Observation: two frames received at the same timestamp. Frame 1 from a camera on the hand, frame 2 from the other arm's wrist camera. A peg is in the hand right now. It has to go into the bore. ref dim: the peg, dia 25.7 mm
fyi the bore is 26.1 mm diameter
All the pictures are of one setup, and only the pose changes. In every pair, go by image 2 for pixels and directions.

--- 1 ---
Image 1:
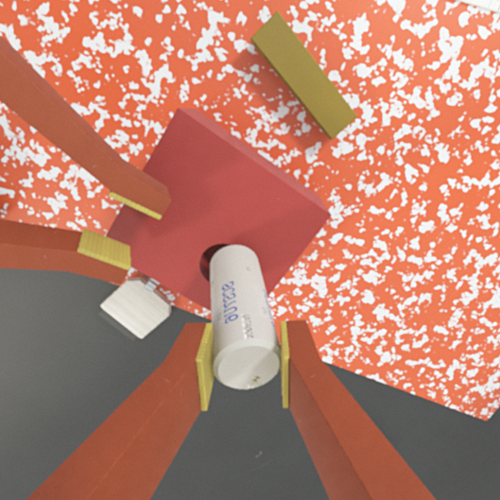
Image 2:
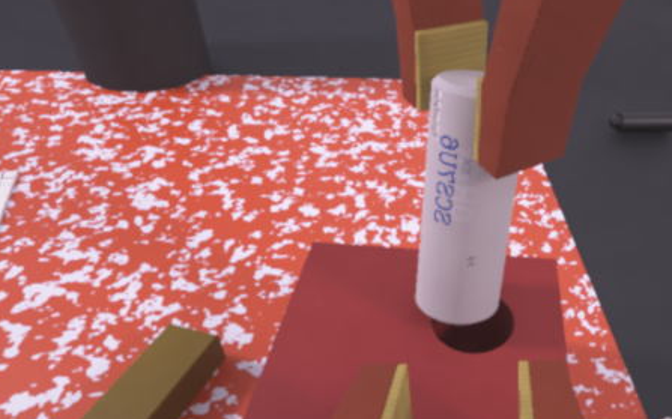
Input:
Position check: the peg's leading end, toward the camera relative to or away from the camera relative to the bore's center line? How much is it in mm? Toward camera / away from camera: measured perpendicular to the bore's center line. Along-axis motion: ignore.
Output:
Away, 4 mm
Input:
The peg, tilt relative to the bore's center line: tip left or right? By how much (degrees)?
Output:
Left, 2 deg
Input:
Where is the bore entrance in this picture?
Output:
(473, 320)
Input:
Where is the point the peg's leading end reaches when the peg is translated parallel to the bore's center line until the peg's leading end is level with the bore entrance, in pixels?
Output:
(456, 309)

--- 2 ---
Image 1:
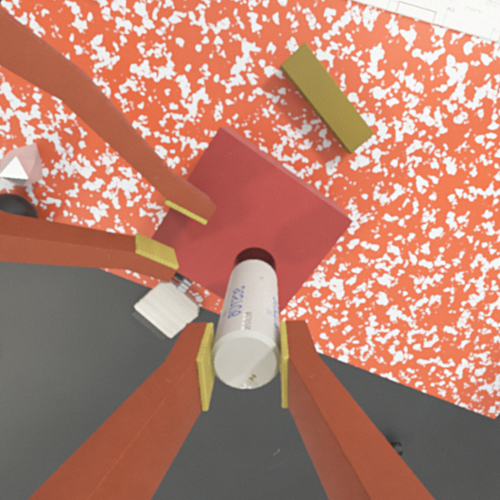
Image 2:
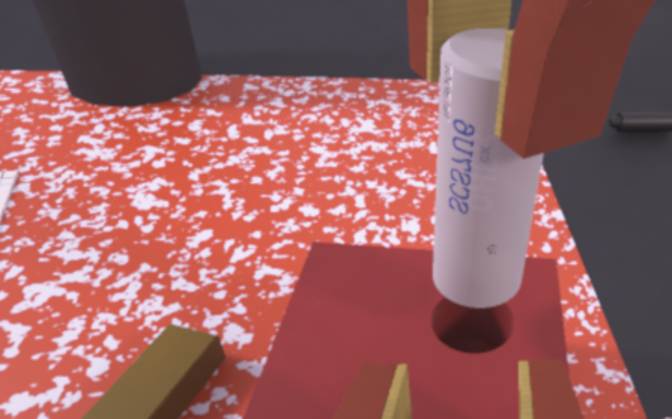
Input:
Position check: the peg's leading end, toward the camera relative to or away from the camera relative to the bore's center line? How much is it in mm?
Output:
0 mm
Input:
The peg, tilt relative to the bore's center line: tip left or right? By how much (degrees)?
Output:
0 deg
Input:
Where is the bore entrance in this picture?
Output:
(473, 320)
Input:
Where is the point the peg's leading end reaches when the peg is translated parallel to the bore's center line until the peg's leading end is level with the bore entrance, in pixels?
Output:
(473, 319)

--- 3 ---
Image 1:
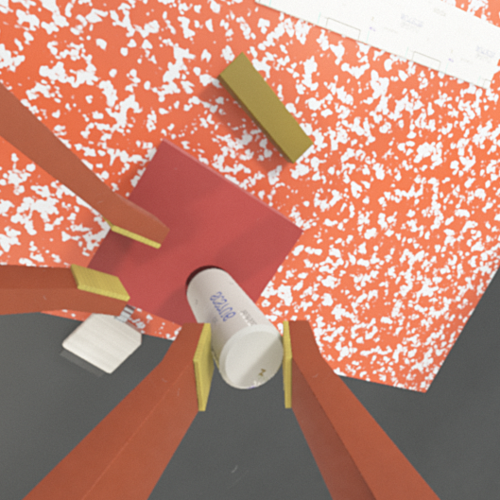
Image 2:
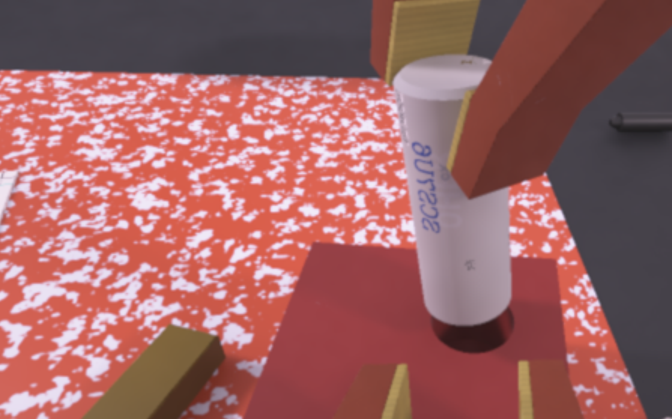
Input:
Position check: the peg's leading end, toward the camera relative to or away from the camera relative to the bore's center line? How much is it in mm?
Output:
Toward, 1 mm
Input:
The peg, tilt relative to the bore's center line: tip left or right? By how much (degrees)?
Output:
Right, 7 deg
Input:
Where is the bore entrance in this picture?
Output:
(473, 320)
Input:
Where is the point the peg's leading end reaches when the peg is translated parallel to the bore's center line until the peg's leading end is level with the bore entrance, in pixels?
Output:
(466, 321)

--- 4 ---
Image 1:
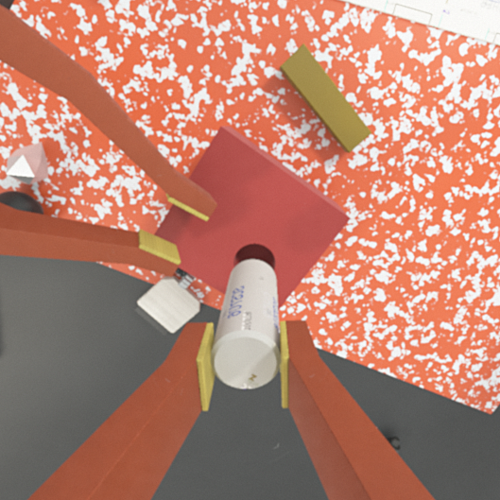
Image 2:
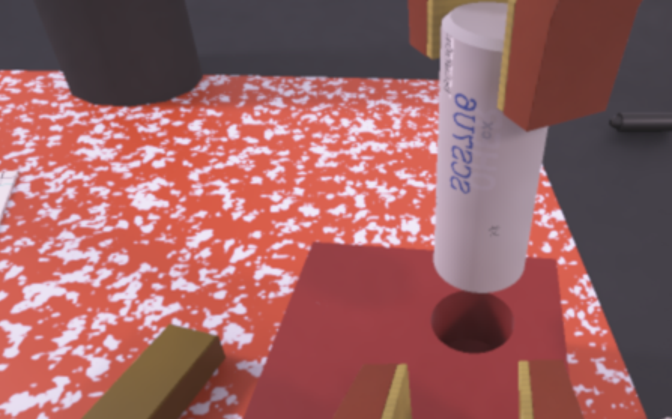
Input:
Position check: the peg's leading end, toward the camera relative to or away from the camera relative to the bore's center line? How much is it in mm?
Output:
0 mm
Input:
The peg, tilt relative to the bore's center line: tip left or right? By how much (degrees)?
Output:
0 deg
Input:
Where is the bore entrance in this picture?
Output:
(473, 320)
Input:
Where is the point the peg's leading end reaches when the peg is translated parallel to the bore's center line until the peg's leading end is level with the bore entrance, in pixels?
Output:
(473, 319)
